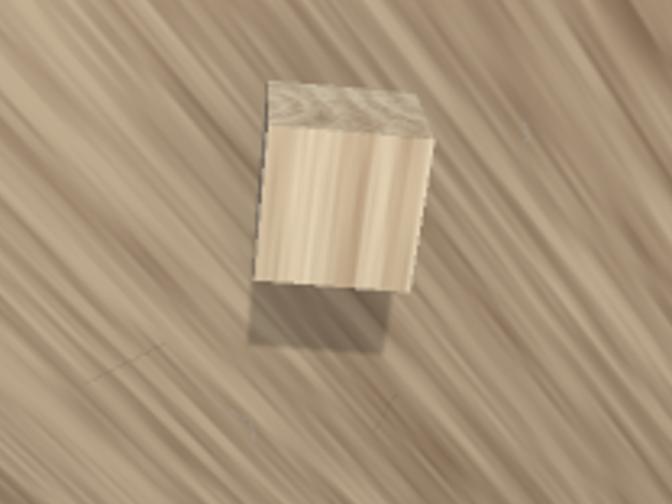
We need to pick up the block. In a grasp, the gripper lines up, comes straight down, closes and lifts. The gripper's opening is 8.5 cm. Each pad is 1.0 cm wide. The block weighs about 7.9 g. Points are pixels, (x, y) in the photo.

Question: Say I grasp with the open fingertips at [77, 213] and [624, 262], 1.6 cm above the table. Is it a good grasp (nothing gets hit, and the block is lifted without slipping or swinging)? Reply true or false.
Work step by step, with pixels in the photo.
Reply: Way in: clear.
The fingers overlap it by 0.6 cm from their tips.
Width at the pads: 2.3 cm
Once gripped, the pads press on it head-on.
Weight: about 7.9 g
Center of mass: [337, 184], 0.7 cm horizontally from the middle of where it's gripped
The pads can hold that.
Answer: true
